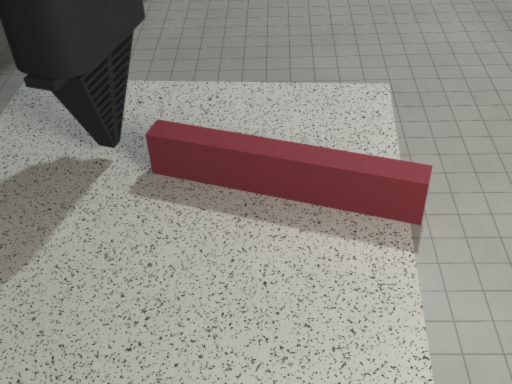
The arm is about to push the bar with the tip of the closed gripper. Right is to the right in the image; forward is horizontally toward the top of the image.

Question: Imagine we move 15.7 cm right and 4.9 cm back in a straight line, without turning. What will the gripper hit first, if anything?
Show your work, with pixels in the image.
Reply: Path of the gripper's tip: (109, 143) to (356, 184)
Height above the table: 1.1 cm to 1.1 cm
After 2.7 cm, a finger hits the bar at (151, 127).
Answer: The bar
